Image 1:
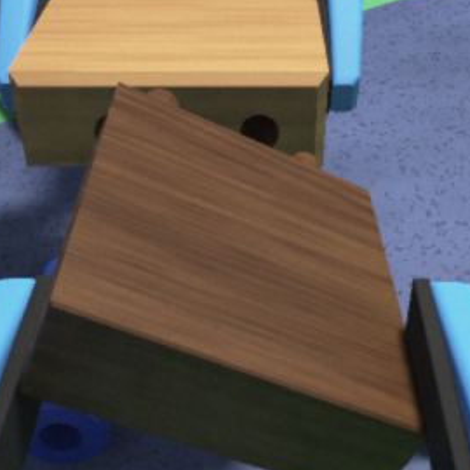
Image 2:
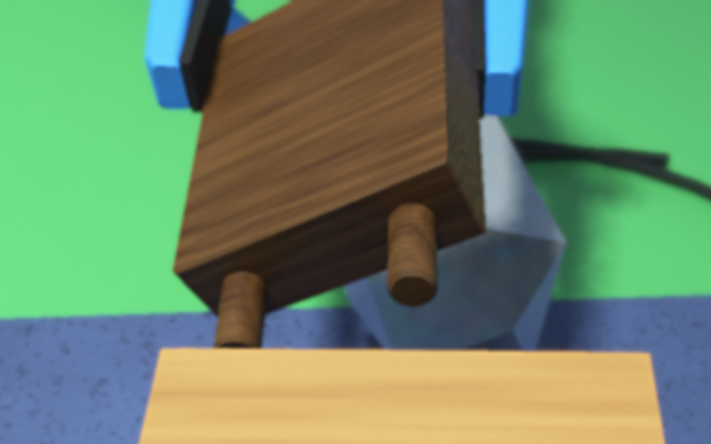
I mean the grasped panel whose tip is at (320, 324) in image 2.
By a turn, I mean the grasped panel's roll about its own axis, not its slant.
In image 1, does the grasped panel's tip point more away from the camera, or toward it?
away

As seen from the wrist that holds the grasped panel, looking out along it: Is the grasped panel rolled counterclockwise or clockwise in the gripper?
clockwise
